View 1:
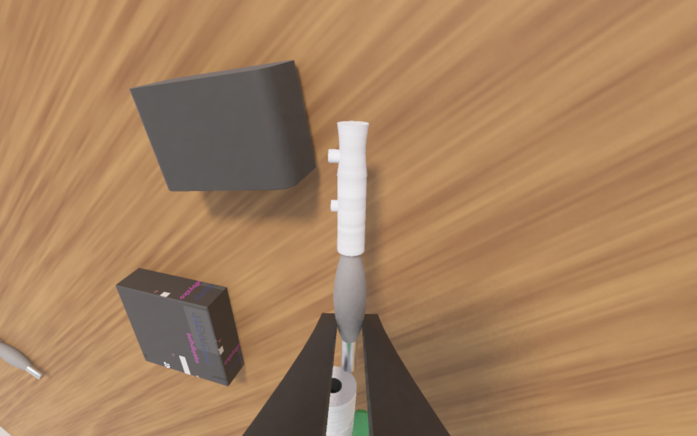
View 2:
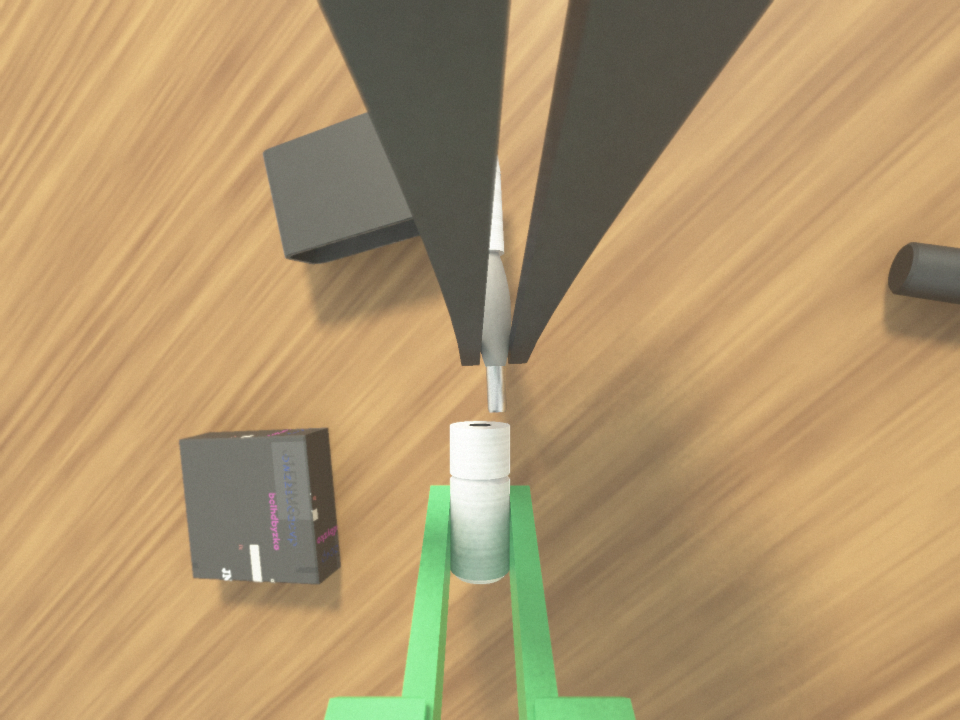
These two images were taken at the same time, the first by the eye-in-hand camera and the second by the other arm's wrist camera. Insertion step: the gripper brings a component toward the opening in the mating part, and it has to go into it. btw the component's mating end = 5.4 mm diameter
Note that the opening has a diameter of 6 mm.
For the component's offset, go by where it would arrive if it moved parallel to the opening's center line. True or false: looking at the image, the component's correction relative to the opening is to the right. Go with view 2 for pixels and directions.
False
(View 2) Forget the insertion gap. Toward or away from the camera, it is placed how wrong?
Too far away from the camera
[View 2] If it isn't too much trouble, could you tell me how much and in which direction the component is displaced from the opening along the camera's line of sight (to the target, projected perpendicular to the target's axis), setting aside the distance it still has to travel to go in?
5 mm away from the camera
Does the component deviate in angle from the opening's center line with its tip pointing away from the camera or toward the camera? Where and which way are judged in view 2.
Toward
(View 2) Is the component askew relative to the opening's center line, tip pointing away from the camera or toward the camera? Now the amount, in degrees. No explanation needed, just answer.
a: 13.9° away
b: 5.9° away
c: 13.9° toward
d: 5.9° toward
d
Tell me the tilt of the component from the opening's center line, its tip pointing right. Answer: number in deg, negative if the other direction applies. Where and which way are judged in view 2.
2.6
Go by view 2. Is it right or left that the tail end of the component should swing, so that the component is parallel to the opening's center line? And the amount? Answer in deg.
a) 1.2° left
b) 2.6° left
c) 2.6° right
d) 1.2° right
c
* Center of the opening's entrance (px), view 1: [332, 385]
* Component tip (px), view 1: [348, 367]
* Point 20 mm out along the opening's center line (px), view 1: [335, 340]
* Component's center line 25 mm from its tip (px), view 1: [349, 304]
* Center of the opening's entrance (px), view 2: [480, 425]
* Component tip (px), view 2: [497, 412]
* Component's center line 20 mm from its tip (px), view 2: [494, 338]
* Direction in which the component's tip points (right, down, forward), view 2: [0.04, 1.00, -0.09]
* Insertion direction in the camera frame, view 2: [0.00, 1.00, 0.02]
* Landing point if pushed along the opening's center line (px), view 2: [497, 422]
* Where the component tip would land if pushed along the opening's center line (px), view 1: [348, 373]
